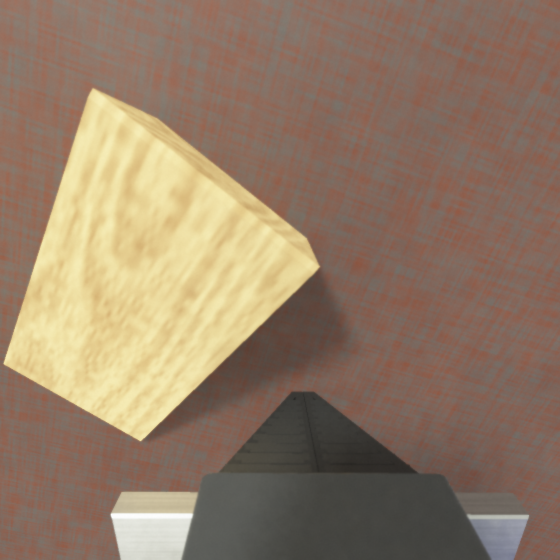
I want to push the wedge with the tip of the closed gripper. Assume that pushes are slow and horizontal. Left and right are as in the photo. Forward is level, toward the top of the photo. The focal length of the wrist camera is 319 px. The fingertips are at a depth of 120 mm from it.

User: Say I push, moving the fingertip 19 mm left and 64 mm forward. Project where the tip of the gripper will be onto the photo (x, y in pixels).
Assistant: [245, 227]

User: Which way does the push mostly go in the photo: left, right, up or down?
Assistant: up

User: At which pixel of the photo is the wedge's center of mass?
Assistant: [159, 282]

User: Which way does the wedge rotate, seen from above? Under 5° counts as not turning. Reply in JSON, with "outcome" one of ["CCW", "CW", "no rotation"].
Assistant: {"outcome": "CCW"}

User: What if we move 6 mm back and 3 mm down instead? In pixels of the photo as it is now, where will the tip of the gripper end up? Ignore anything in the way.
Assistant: [301, 407]
